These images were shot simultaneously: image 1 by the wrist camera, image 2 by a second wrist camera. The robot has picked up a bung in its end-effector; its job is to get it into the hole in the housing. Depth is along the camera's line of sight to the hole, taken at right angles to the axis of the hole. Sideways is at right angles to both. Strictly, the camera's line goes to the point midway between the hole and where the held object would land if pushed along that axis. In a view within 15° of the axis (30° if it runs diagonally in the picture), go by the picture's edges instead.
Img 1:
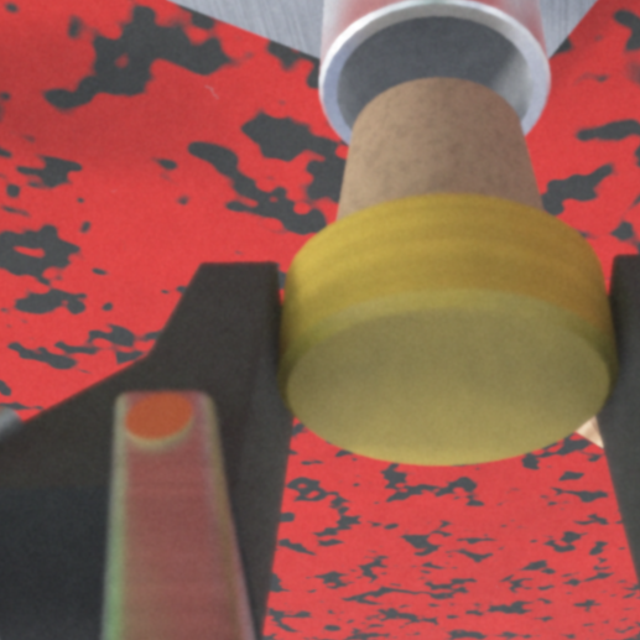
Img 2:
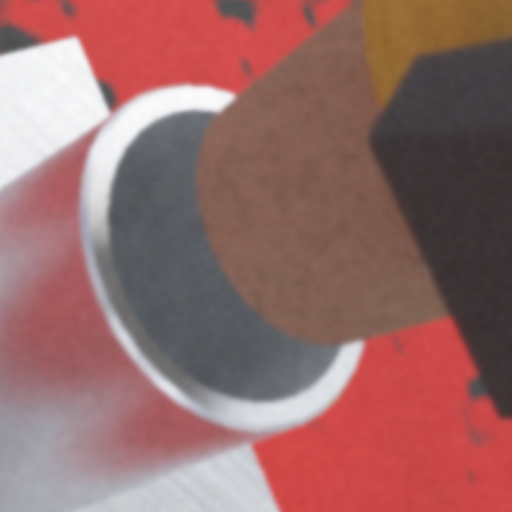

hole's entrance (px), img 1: (434, 95)
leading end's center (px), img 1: (436, 143)
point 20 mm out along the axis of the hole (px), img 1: (440, 233)
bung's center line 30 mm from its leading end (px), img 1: (446, 383)
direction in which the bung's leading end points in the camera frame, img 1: [-0.01, -0.81, 0.58]
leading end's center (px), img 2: (305, 215)
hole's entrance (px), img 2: (233, 253)
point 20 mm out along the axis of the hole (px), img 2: (453, 140)
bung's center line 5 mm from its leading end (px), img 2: (360, 187)
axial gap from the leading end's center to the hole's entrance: 7.3 mm
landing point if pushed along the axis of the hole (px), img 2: (232, 253)
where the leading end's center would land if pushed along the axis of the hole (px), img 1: (435, 96)
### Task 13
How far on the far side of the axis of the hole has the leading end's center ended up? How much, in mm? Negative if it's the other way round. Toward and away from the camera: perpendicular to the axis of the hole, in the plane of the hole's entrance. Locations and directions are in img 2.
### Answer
-0.1
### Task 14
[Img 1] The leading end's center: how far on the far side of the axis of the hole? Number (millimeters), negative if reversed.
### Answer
0.1
